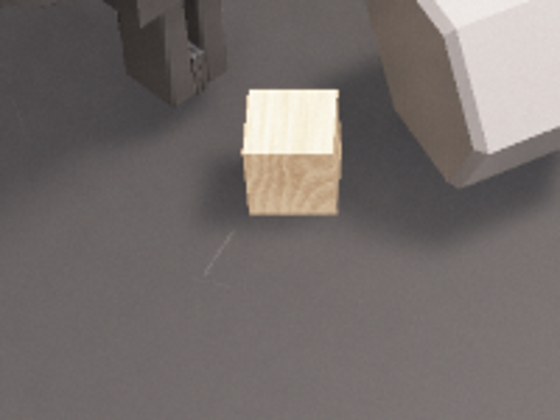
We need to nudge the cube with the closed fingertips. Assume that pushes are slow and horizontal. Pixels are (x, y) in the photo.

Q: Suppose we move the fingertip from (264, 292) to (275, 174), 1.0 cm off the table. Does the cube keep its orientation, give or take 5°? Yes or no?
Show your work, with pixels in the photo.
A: In the photo, it goes mostly up.
The center of mass is at (293, 151). Projected to the push's height, it's at (293, 157).
The push's line passes left of the center of mass.
Pushing up, left of the center of mass, turns it clockwise.
Answer: No
